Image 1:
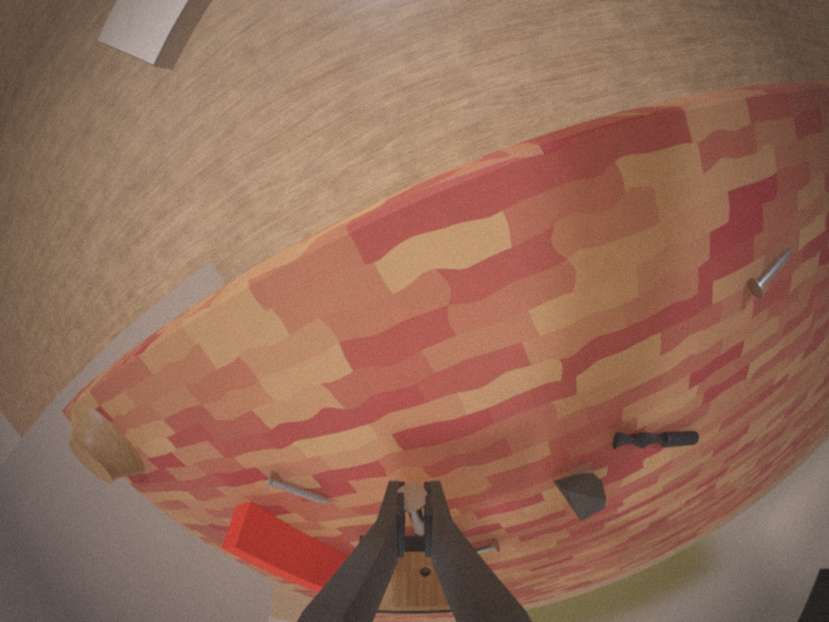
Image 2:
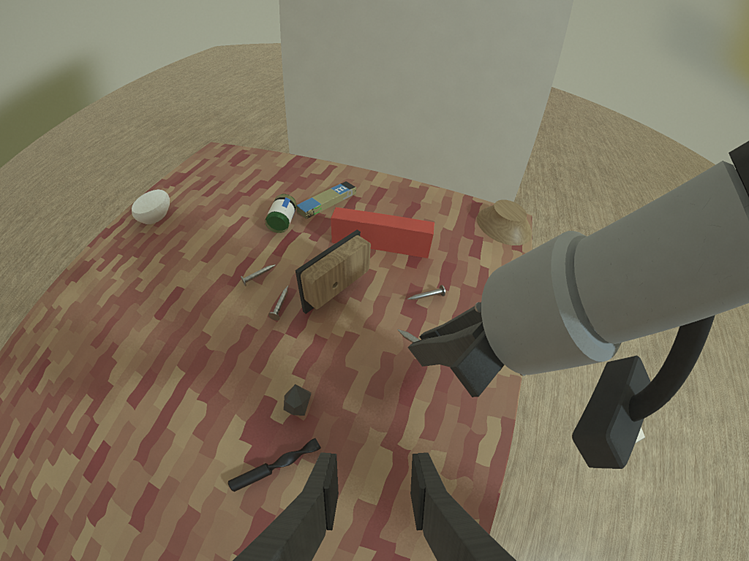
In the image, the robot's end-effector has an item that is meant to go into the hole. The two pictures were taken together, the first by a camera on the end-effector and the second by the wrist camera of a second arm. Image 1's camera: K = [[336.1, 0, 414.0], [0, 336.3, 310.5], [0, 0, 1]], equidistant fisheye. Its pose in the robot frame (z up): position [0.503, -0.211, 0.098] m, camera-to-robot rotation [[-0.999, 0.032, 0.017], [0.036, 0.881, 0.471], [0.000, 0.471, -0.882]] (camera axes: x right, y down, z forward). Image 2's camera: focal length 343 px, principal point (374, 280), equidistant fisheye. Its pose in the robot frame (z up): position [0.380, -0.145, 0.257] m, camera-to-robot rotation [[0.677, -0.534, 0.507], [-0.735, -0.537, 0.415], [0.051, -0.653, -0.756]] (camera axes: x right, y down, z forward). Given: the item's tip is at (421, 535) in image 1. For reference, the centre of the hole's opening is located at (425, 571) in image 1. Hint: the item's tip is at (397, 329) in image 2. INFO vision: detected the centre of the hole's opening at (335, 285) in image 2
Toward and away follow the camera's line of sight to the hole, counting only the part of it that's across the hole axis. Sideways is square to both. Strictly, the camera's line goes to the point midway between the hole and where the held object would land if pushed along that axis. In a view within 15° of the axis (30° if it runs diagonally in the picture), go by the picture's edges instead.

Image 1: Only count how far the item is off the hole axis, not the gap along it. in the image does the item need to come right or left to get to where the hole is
right

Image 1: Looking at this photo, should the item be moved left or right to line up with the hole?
It should be moved right.

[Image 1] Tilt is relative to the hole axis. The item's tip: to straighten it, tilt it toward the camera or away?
Toward, by 2°.

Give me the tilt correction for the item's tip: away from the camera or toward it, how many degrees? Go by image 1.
Toward the camera, 2°

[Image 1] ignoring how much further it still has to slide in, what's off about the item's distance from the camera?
it's too close

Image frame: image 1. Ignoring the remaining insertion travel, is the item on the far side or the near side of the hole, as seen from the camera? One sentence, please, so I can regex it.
It is on the near side.

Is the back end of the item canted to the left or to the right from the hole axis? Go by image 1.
Left

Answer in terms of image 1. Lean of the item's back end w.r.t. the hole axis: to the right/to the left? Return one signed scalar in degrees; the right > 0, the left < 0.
-5
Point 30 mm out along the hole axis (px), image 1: (424, 555)
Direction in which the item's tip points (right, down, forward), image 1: [0.12, 0.86, 0.50]
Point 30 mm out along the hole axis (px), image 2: (360, 305)
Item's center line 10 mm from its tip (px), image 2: (408, 336)
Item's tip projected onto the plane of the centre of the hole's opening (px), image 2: (336, 281)
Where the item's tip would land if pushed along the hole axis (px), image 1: (424, 577)
